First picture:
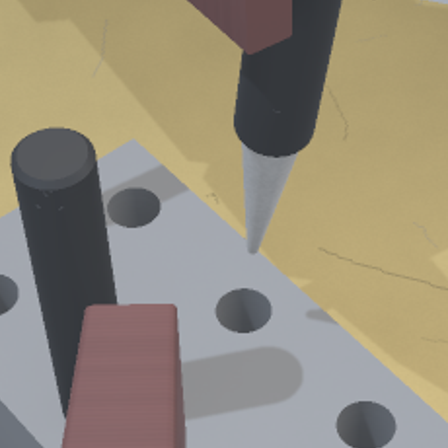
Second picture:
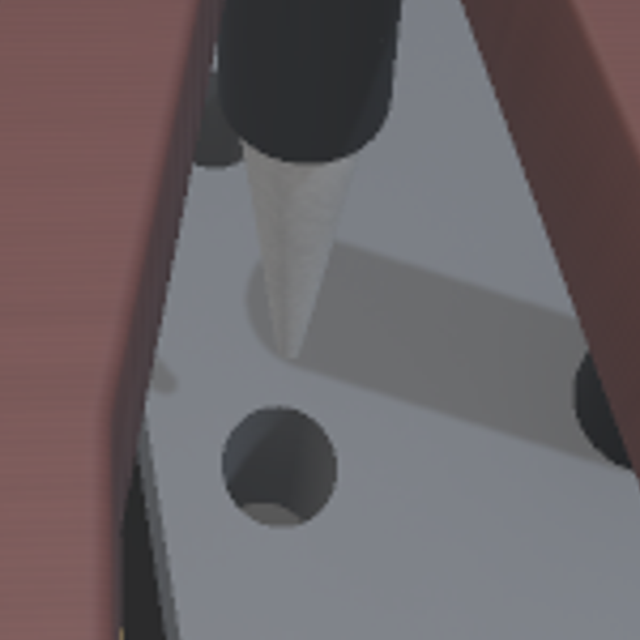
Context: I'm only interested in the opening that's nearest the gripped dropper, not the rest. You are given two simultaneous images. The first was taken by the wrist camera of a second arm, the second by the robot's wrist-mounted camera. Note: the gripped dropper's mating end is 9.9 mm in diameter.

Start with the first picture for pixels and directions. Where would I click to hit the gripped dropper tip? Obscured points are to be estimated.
(252,249)

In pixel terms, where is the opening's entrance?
(243,310)

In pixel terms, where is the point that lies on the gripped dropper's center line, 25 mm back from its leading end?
(266,167)

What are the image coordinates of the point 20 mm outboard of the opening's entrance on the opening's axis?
(240,239)

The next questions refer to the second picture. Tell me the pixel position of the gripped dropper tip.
(288,347)

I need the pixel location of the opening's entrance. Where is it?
(279,466)

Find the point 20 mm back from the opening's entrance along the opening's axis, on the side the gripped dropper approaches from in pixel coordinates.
(290,402)

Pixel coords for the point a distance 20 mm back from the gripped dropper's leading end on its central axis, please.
(296,217)

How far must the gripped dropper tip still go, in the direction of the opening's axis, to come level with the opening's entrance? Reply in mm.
21.5 mm

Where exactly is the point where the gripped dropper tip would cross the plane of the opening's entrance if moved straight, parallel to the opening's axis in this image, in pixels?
(277,419)

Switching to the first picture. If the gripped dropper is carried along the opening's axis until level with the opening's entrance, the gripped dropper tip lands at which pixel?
(254,325)

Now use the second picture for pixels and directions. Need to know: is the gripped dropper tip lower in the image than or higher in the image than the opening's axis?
higher

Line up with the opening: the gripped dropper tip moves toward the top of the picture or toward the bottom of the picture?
down

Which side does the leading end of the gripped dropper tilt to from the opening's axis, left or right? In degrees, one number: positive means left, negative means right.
0

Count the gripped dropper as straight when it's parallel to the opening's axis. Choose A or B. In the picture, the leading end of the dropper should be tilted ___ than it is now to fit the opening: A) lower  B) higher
B

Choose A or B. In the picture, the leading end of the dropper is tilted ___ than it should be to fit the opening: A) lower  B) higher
A

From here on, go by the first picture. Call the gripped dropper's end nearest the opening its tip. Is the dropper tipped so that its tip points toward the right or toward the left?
Its tip points toward the left.

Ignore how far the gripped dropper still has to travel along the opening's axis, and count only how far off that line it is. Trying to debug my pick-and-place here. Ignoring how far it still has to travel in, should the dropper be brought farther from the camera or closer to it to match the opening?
Farther

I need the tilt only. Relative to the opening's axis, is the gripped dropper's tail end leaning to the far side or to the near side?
near side

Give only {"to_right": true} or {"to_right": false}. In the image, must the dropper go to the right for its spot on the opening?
{"to_right": false}

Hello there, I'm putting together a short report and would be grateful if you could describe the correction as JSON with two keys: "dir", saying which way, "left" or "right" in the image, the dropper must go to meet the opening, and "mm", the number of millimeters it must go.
{"dir": "left", "mm": 2.0}
